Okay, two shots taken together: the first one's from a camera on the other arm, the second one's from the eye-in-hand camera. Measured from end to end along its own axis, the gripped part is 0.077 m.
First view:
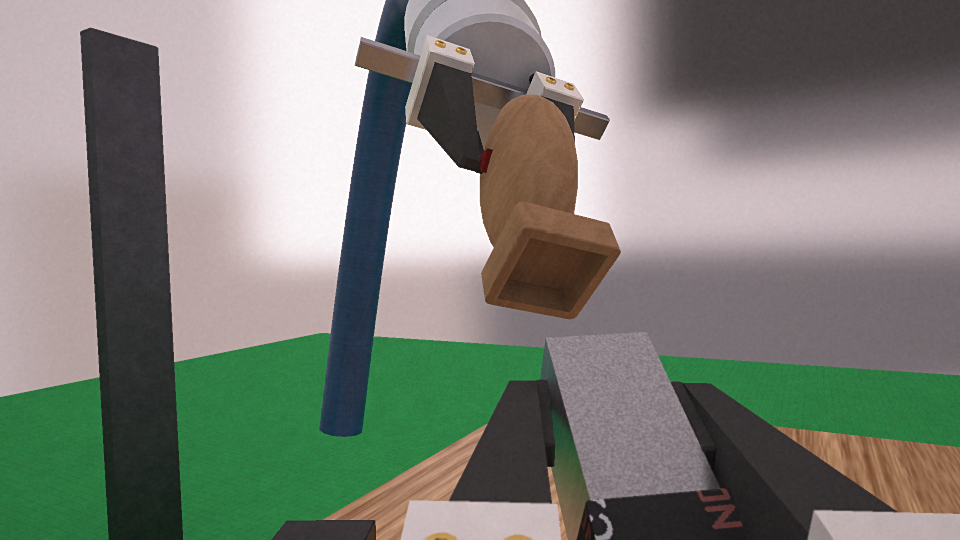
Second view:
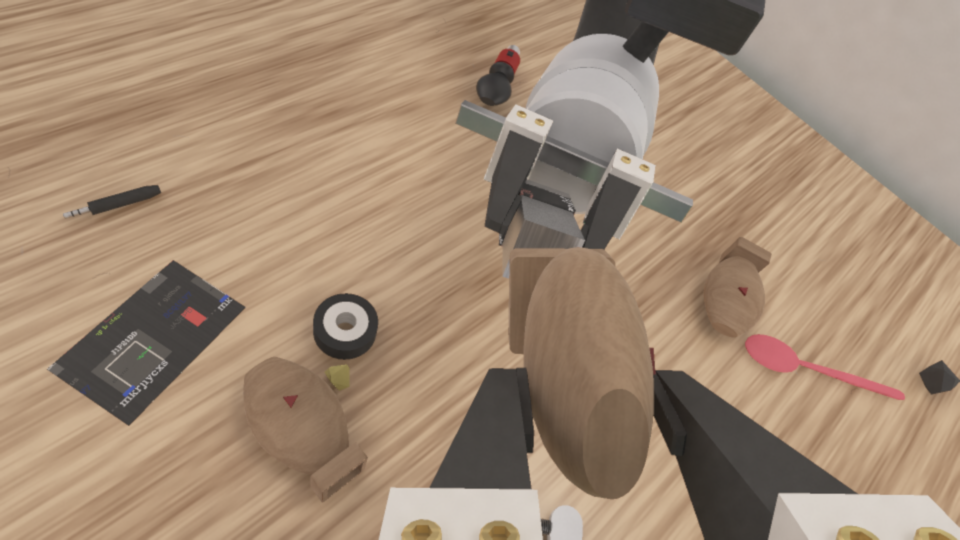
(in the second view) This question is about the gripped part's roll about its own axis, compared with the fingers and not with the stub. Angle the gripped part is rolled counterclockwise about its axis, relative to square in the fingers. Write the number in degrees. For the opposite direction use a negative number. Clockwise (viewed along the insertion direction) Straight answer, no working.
0.0
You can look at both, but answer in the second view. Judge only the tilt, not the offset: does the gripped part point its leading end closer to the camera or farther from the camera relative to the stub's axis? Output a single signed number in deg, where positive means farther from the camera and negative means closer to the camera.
+4.7
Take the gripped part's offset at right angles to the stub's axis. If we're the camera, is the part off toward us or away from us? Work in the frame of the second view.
away from us
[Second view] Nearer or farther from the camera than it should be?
farther
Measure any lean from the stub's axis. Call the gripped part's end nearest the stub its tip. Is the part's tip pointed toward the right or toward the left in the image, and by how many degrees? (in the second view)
Toward the left, 2.6°
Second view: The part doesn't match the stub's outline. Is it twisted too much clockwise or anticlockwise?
anticlockwise
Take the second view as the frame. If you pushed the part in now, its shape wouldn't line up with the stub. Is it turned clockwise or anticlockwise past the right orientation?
It's turned anticlockwise past it.
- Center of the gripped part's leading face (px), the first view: [551, 277]
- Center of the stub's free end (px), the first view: [589, 370]
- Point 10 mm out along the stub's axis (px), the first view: [578, 337]
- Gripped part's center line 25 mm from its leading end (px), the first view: [535, 216]
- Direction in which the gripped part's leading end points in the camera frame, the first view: [0.10, 0.69, -0.72]
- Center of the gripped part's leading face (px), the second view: [557, 295]
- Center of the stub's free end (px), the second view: [543, 258]
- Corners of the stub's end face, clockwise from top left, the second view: [524, 219], [584, 240], [560, 296], [502, 276]
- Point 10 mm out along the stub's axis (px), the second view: [545, 268]
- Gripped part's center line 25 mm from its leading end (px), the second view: [569, 326]
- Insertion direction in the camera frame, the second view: [0.03, -0.34, 0.94]
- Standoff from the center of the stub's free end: 31 mm
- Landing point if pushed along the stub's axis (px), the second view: [548, 259]
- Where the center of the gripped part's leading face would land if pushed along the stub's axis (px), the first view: [581, 369]
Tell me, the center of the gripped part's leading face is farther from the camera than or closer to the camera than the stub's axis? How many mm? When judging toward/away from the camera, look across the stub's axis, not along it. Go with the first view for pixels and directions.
1 mm closer
